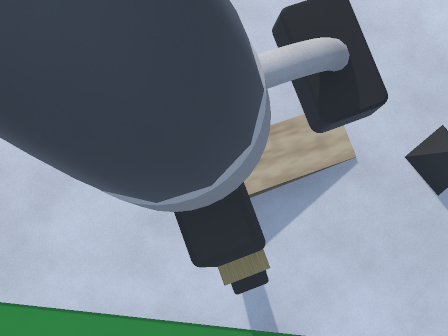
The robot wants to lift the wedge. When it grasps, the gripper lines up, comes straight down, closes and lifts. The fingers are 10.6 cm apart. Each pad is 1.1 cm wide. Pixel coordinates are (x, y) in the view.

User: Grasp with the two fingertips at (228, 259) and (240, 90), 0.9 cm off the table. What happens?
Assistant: It slips out as the fingers close.
